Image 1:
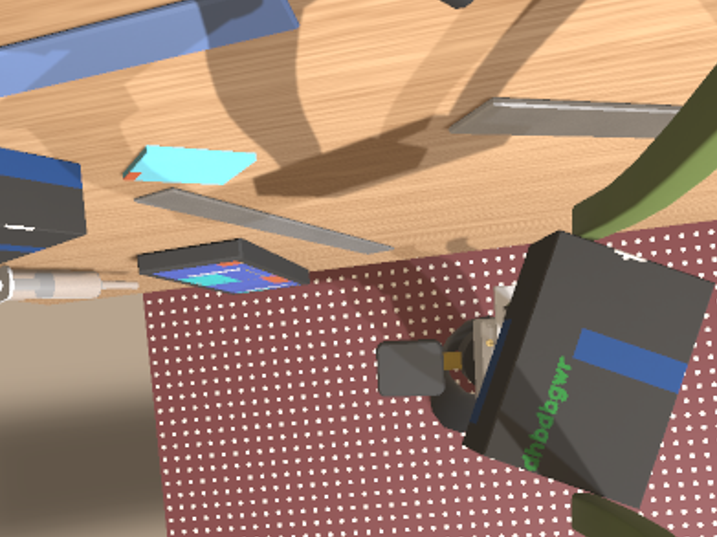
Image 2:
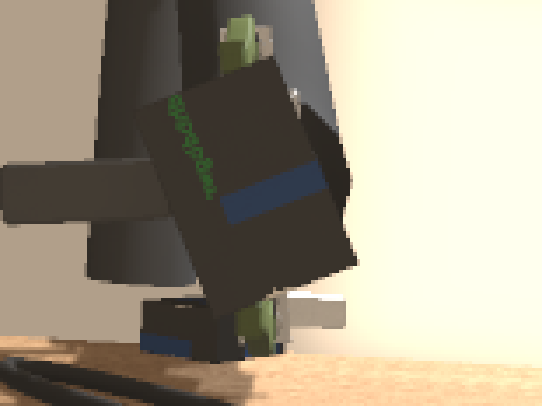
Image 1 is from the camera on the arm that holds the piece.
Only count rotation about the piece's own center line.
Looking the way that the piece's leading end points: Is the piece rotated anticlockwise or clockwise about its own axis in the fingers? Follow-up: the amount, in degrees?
Clockwise, 18 degrees
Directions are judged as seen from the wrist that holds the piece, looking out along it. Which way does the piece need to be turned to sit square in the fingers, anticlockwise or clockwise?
Anticlockwise
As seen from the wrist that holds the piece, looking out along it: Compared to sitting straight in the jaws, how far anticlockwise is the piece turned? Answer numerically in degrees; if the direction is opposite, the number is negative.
-18
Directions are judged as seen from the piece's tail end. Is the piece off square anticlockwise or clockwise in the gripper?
Clockwise
